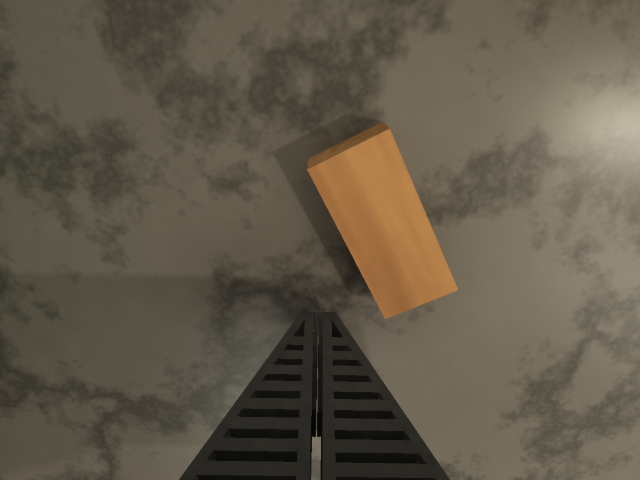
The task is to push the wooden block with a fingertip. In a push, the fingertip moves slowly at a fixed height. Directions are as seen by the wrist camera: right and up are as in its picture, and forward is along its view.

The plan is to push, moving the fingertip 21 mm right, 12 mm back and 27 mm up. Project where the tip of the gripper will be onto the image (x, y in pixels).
[392, 240]

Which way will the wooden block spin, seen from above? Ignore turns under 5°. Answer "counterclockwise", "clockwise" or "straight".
counterclockwise
